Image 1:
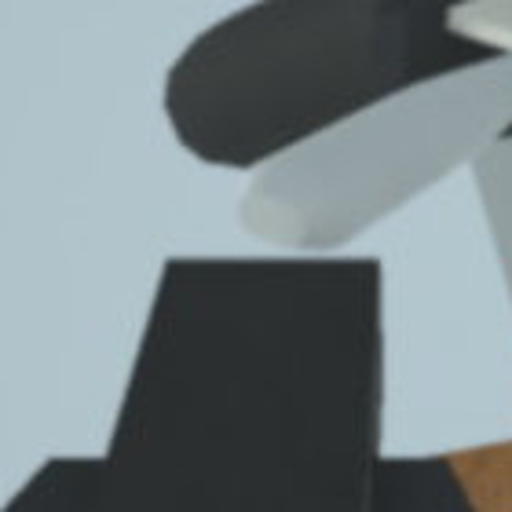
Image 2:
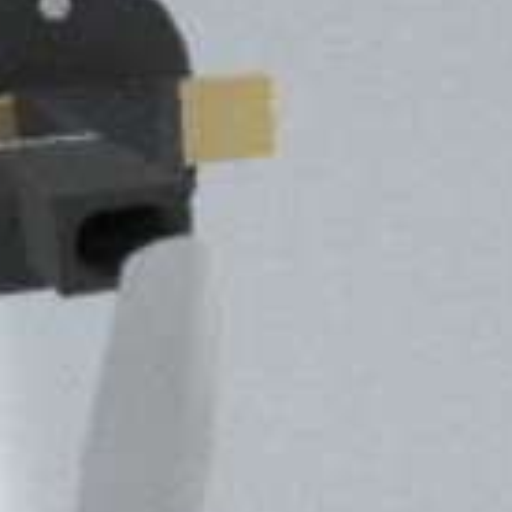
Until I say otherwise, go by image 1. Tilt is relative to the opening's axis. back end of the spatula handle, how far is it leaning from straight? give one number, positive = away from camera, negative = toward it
+8°
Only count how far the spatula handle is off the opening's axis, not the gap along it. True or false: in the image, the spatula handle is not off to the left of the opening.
False
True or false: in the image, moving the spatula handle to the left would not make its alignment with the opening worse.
False
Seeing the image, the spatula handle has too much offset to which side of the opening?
The left
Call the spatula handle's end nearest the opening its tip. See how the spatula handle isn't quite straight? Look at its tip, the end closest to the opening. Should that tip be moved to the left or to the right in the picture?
Right
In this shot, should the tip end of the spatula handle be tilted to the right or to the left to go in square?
It should be tilted to the right.
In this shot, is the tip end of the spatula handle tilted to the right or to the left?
It's tilted to the left.
